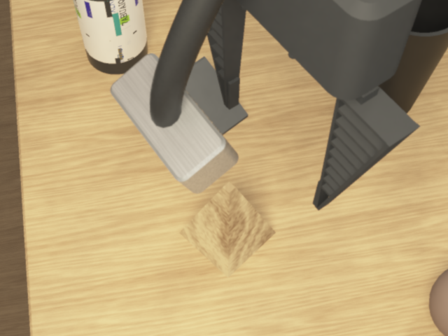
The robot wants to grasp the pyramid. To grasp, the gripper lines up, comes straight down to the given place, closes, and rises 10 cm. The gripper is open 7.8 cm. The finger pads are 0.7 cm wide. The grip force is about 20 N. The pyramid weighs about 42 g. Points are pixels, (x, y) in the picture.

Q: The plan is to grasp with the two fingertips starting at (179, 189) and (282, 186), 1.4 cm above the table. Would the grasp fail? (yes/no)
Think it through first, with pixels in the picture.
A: Way in: clear.
The fingers overlap it by 0.5 cm from their tips.
They meet a corner or a slope.
That's too steep for friction to hold.
Answer: yes
